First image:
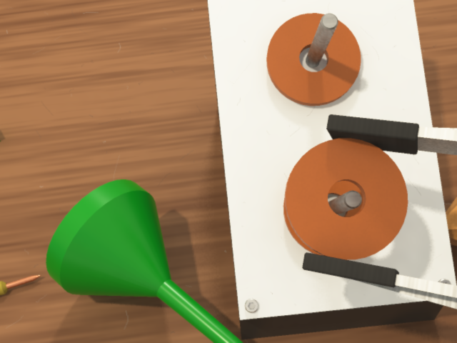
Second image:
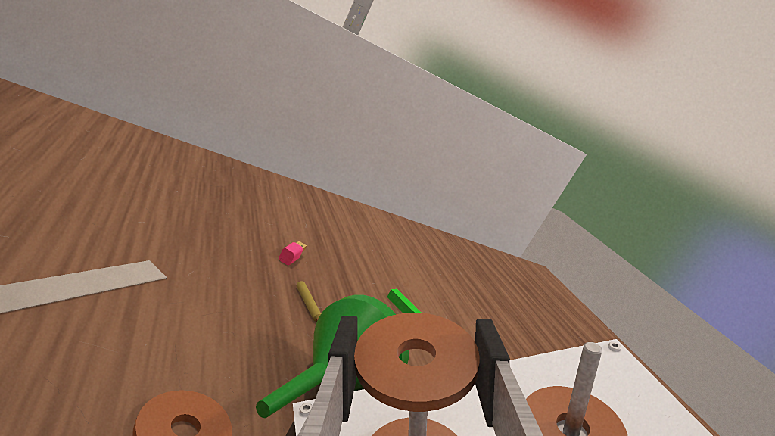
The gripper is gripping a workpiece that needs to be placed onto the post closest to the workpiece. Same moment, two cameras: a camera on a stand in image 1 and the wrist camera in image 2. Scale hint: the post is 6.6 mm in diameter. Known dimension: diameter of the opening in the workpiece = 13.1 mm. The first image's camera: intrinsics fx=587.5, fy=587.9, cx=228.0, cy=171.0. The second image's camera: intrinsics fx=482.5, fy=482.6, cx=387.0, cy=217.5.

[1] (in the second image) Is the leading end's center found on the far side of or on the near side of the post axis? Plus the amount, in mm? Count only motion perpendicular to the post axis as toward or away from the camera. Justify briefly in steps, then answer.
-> The second image: leading end at (416, 362), post at (419, 381)
The first image: leading end at (344, 199), post at (353, 199)
Let g be the gap along the axis, d the offset away from the second image's camera, and s the offset to the right in the second image
s ≈ -1.4 mm
In the second image it looks 6.2 mm out along the axis: 0.69 g + 0.72 d = 6.2
In the first image it looks -2.8 mm out along the axis: 0.22 g - 0.78 d + 0.58 s = -2.8
Solving: g = 4.9 mm, d = 3.9 mm
=> Far side, 3.9 mm

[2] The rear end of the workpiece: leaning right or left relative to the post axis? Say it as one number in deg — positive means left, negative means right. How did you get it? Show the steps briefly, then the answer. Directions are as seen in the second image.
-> Leading end at (416, 362)
10 mm back along its center line: (416, 339)
If it were straight, that would be at (417, 339)
The difference has a component of 0.3 px left
At about 3.02 px/mm, that's 0.3 / 3.02 = 0.1 mm
Its rear end leans asin(0.1 / 10) = 1° that way, so its leading end points right
=> +1

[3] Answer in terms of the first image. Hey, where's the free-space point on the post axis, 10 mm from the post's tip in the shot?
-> (359, 196)

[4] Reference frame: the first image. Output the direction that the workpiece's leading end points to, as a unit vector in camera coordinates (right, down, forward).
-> [0.00, 0.13, 0.99]

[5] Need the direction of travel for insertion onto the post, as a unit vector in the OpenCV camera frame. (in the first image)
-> [0.00, 0.14, 0.99]

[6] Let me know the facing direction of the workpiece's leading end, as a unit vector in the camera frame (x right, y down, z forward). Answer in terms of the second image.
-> [0.01, 0.89, 0.46]

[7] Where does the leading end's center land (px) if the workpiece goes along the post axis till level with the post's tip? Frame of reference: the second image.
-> (415, 372)

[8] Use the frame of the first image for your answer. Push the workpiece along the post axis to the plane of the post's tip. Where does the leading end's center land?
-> (341, 200)

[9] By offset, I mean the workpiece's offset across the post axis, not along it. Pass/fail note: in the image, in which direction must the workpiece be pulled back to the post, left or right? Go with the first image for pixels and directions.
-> Right

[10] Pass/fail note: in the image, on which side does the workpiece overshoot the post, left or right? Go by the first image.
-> Left
